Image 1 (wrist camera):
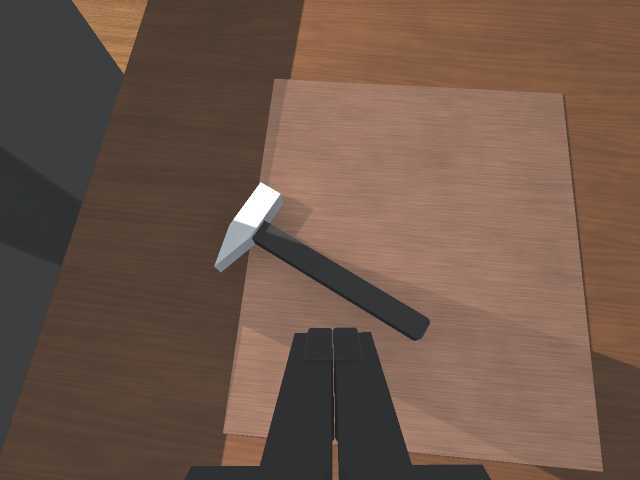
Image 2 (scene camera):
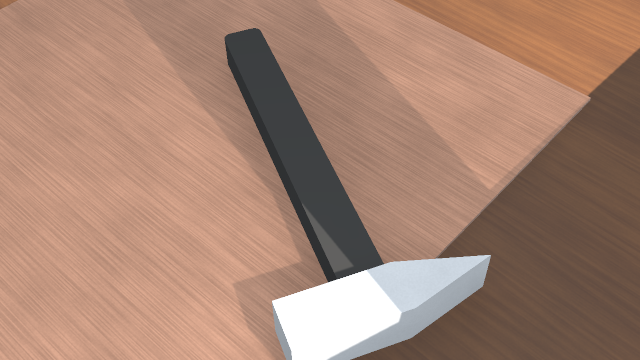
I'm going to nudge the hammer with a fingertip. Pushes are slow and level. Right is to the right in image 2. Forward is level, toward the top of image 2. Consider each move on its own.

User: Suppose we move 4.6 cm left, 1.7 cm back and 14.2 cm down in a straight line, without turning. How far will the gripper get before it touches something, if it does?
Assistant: All the way

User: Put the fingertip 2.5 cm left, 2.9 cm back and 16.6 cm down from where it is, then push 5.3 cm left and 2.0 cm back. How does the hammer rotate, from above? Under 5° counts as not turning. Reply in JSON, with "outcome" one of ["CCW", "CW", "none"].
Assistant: {"outcome": "CCW"}

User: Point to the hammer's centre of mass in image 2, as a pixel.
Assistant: (358, 289)

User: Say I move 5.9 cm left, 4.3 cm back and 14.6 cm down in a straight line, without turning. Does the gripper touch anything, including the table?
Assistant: No

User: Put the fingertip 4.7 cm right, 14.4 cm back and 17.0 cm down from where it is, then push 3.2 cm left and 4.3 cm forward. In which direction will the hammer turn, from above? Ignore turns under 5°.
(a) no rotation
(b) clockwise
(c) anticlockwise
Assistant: c

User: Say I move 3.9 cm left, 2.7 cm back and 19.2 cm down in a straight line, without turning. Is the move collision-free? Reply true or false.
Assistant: false

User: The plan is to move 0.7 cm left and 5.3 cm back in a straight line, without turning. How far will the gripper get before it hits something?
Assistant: All the way
